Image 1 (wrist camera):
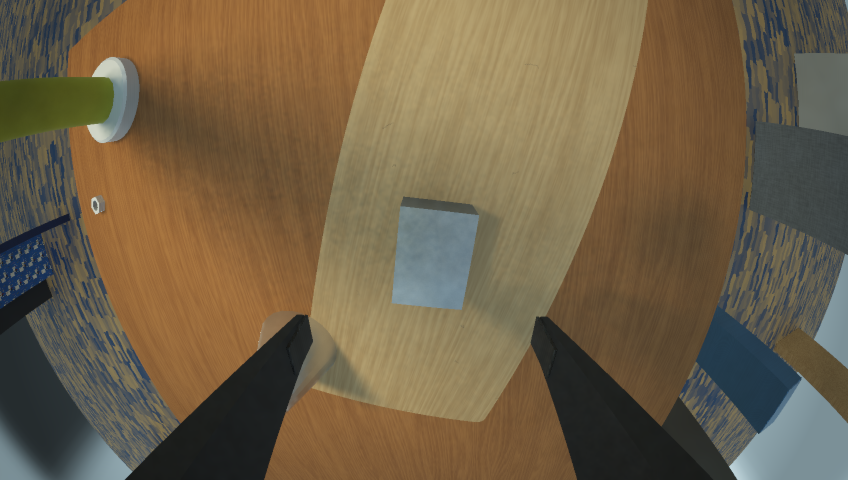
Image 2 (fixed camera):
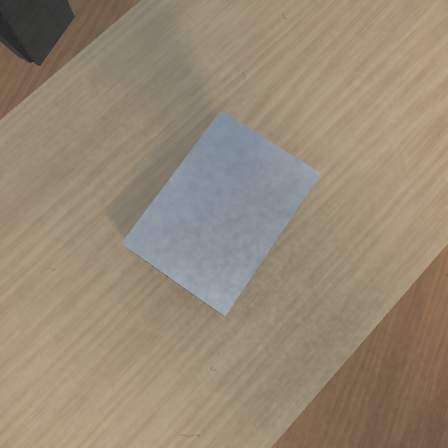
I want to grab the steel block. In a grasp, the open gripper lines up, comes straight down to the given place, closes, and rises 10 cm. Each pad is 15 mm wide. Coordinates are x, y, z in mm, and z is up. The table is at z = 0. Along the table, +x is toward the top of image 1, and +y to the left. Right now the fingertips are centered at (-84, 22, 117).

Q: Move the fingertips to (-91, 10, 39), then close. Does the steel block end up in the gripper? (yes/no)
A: no

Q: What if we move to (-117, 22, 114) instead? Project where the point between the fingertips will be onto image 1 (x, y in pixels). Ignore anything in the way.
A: (422, 381)

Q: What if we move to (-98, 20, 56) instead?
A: (425, 293)
